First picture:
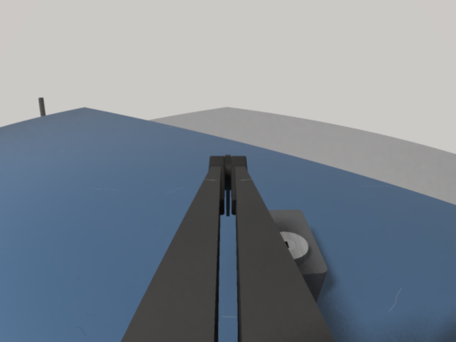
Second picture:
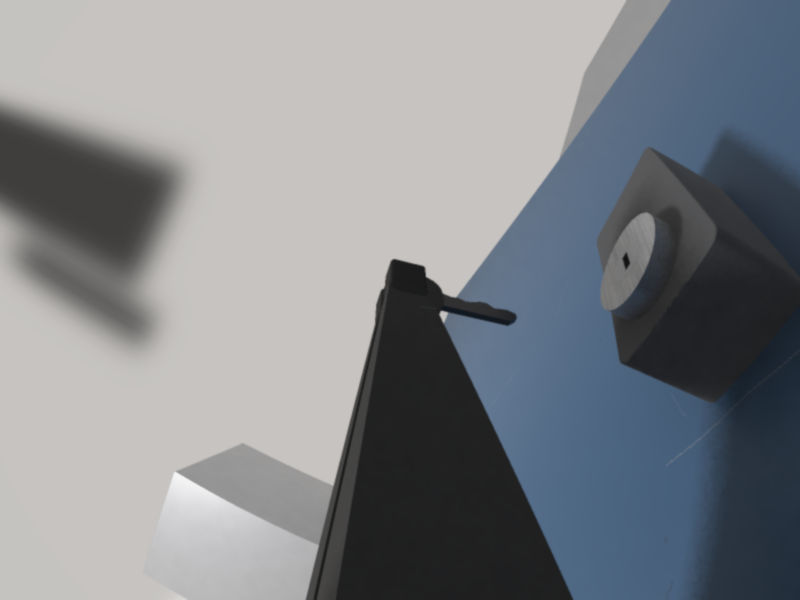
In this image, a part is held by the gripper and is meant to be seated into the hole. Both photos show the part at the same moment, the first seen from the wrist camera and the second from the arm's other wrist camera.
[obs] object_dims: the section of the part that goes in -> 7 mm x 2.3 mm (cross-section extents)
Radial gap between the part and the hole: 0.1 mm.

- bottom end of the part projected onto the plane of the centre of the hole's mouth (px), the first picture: (228, 237)
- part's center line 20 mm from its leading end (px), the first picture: (227, 193)

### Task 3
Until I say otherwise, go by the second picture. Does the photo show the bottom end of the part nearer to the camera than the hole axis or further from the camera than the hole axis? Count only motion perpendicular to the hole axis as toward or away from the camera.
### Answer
further
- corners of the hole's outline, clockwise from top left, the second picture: (626, 251), (630, 263), (625, 270), (622, 258)
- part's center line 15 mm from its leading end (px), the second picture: (474, 309)
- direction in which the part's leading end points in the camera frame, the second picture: [0.96, 0.22, 0.17]
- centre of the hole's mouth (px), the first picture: (286, 244)
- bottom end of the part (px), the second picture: (515, 318)
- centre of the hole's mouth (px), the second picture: (626, 260)

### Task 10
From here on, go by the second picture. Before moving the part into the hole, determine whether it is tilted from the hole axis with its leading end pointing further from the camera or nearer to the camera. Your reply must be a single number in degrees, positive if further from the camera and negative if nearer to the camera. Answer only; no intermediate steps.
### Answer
15

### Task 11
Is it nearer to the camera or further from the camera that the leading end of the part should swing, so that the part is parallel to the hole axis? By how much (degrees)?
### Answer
nearer, 15 deg
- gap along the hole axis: 0.019 m
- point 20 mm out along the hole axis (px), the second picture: (566, 232)
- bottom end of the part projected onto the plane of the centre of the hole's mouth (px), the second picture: (562, 338)
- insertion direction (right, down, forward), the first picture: [0.01, 0.93, 0.38]
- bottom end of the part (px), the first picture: (227, 215)

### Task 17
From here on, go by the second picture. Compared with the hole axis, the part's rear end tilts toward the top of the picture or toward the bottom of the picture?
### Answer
down

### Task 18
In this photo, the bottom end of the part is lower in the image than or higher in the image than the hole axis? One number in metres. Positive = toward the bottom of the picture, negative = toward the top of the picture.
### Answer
0.031

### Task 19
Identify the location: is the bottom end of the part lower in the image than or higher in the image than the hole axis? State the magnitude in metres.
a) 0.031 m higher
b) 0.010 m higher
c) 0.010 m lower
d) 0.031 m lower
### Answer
d
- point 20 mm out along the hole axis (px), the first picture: (289, 220)
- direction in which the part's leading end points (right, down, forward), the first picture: [0.00, 0.78, 0.62]
